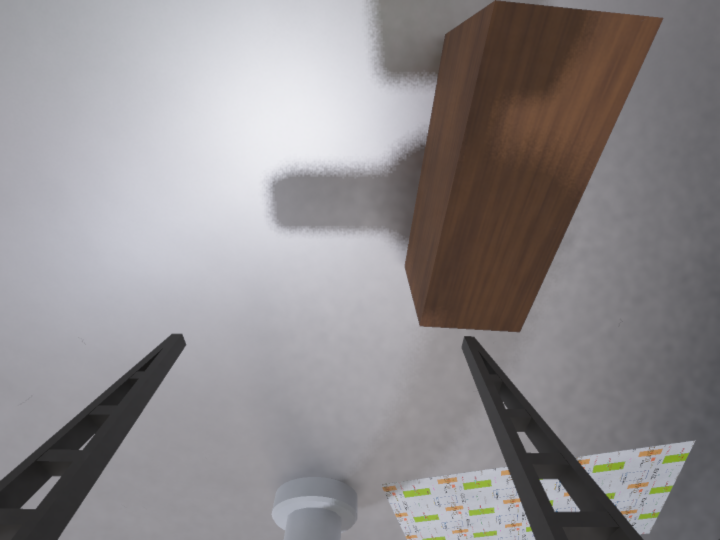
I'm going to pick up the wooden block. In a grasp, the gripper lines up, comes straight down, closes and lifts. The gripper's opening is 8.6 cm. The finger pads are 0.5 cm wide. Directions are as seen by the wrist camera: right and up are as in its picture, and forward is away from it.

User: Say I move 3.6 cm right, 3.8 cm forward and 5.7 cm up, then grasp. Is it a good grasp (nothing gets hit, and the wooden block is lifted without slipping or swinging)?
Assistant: No
